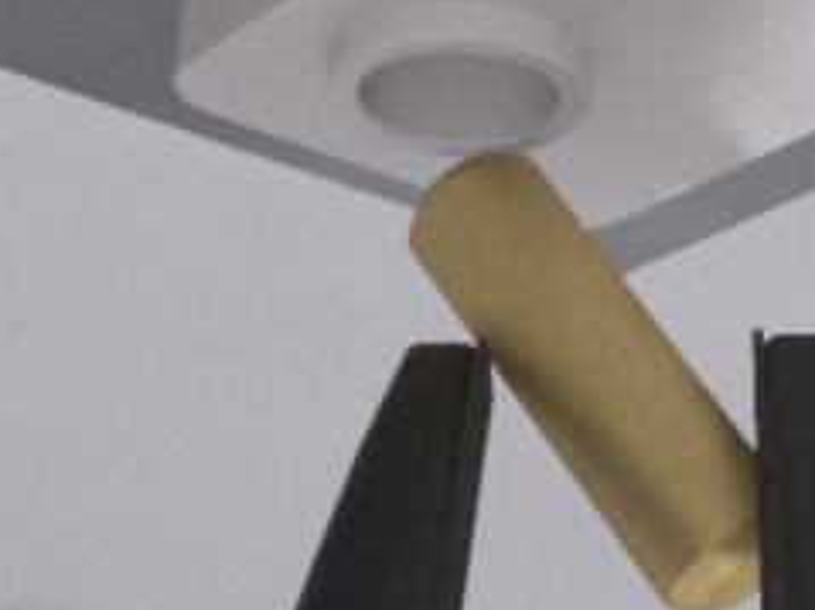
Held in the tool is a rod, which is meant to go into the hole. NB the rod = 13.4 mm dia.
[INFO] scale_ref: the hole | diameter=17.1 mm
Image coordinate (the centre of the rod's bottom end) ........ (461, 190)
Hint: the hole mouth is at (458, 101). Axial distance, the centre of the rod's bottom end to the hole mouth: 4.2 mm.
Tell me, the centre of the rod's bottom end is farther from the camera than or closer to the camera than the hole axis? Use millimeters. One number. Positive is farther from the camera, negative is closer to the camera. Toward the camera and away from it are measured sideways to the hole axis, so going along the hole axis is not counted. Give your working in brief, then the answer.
Leading end at (461, 190), hole at (458, 101)
Gap along the axis ≈ 4.2 mm
Pushed straight in, it lands at (462, 148)
Its miss has a component of 46.1 px farther from the camera
Scale that way ≈ 5.11 px/mm
Offset = 46.1 / 5.11 = 9.0 mm
Answer: 9.0
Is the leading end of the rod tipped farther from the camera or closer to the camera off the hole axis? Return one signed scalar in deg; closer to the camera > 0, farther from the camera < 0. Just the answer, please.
-8
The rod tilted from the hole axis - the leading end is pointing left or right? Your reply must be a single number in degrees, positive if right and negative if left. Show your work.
Leading end at (461, 190)
30 mm back along its center line: (652, 449)
If it were straight, that would be at (450, 519)
The difference has a component of 198.8 px right
At about 12.09 px/mm, that's 198.8 / 12.09 = 16.4 mm
Its back end leans asin(16.4 / 30) = 33° that way, so its leading end points left
Answer: -33
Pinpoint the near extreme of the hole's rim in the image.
(460, 54)
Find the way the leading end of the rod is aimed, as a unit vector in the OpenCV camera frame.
[-0.58, -0.72, 0.40]
